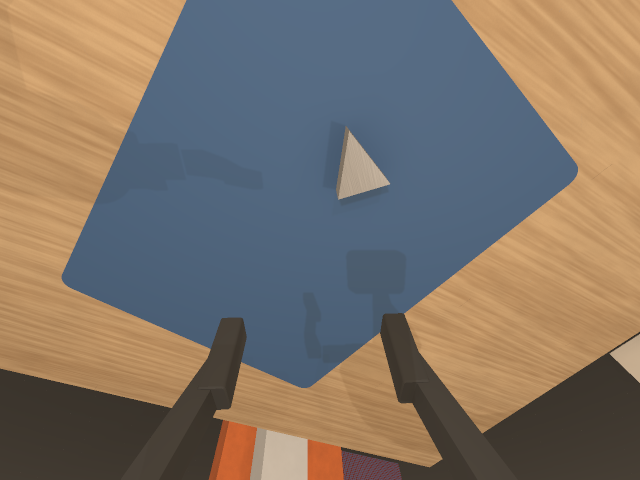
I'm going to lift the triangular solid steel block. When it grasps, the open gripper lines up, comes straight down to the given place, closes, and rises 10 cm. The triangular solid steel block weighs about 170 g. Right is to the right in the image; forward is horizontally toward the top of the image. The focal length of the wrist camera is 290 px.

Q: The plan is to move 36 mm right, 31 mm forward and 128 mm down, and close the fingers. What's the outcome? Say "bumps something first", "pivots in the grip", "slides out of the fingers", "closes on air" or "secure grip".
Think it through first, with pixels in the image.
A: Open fingertips: (317, 171) and (396, 170)
Their height above the table: 13 mm
Way in: clear.
The fingers overlap it by 8 mm from their tips.
Width at the pads: 34 mm
Once gripped, the pads press on it about 25° from head-on.
Weight: about 170 g
Center of mass: (357, 168), 3 mm horizontally from the middle of where it's gripped
The pads can hold that.
Answer: secure grip

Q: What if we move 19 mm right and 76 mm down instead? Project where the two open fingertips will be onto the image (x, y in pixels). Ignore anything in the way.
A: (294, 240) and (385, 238)

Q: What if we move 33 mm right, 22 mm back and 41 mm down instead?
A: (316, 299) and (415, 296)

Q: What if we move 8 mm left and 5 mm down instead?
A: (230, 319) and (362, 316)

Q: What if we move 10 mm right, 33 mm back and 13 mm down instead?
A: (275, 351) and (387, 348)

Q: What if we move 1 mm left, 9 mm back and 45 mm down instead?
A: (259, 279) and (362, 277)

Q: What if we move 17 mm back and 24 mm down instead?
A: (257, 315) and (368, 312)

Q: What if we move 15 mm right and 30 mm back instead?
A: (283, 368) and (403, 364)

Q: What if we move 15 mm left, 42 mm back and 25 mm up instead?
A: (213, 436) and (349, 431)
